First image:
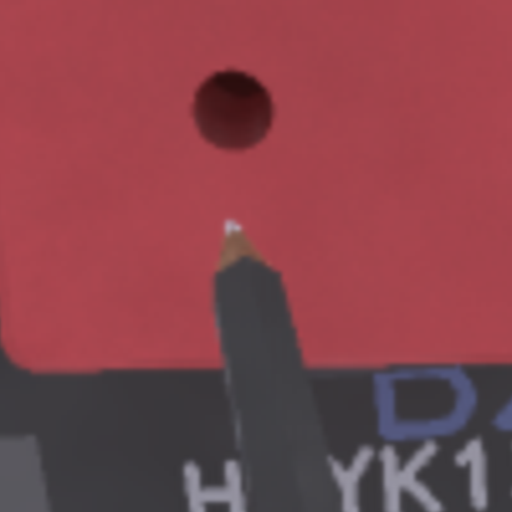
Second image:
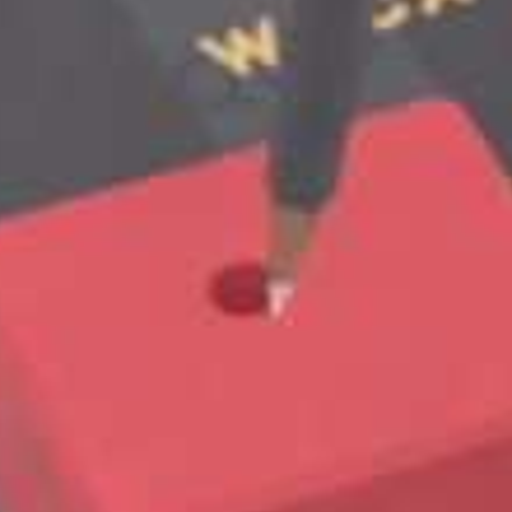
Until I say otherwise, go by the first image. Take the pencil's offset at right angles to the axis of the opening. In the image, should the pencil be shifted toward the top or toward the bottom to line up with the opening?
Toward the top
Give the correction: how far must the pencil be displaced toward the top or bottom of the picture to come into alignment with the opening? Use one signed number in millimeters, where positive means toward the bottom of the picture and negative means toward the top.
-11.0 mm
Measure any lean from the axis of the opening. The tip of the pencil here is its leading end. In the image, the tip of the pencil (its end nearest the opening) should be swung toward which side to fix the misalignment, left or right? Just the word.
right
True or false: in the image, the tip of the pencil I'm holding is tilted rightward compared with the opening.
False
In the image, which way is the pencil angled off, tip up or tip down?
Tip up
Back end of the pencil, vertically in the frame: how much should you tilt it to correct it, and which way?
5°, up
